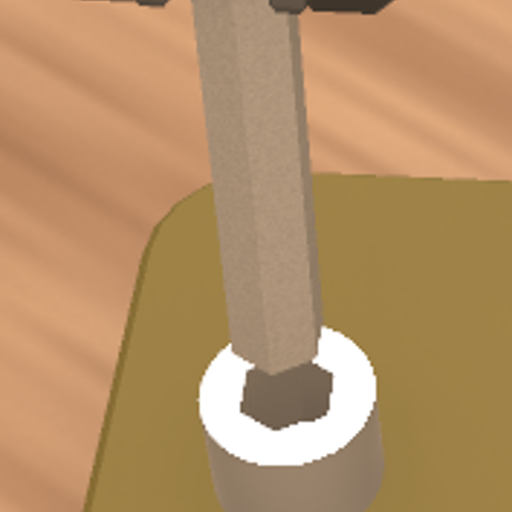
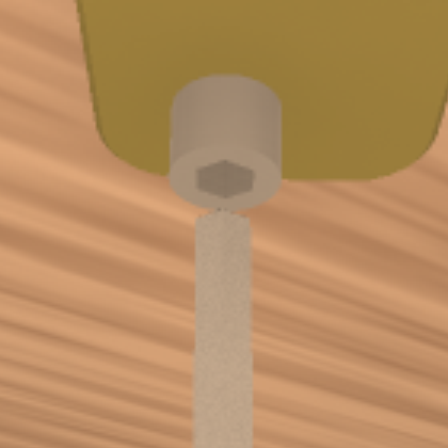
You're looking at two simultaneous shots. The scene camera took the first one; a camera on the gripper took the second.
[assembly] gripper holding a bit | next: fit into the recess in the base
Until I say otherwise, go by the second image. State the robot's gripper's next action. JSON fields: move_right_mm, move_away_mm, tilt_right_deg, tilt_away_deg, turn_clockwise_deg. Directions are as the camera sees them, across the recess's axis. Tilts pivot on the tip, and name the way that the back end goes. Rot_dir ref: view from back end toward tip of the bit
{"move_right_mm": 0.1, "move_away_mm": 0.1, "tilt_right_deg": -2, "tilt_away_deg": 2, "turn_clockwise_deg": 0}
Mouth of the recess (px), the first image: (287,392)
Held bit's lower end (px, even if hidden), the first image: (278,340)
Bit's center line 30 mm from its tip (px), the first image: (250,62)
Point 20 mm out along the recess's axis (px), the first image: (262,226)
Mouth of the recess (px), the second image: (224,179)
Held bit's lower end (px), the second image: (222,224)
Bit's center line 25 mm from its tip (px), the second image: (223,413)
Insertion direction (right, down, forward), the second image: [0.02, -0.94, 0.33]
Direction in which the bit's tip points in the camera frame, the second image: [0.00, -0.94, 0.35]
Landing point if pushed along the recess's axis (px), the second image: (224,179)
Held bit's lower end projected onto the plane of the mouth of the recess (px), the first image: (286,391)
